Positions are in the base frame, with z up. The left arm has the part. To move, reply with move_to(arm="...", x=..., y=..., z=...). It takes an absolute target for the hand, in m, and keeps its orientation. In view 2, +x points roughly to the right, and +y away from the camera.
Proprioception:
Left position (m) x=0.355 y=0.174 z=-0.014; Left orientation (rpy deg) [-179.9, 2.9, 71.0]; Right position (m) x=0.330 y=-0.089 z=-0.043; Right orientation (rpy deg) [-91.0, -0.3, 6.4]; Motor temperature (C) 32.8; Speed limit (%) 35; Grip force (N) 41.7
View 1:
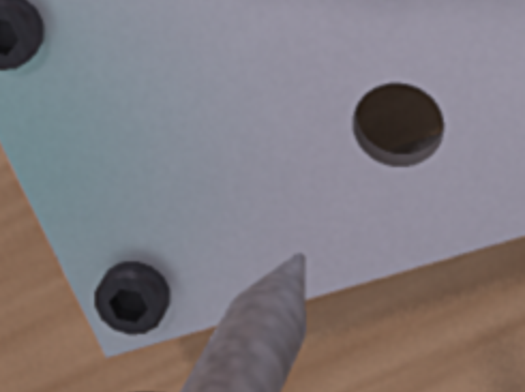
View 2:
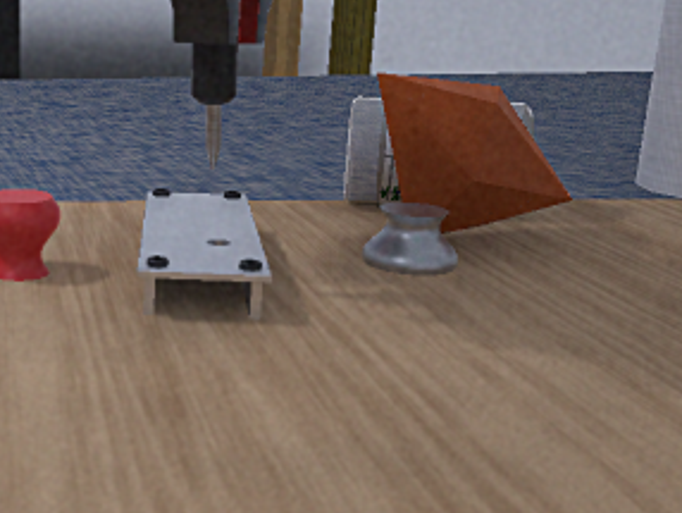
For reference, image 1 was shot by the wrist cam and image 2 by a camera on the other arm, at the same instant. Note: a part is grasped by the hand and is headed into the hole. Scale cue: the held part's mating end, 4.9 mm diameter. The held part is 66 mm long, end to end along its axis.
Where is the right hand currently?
x=0.330 y=-0.089 z=-0.043
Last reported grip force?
41.7 N
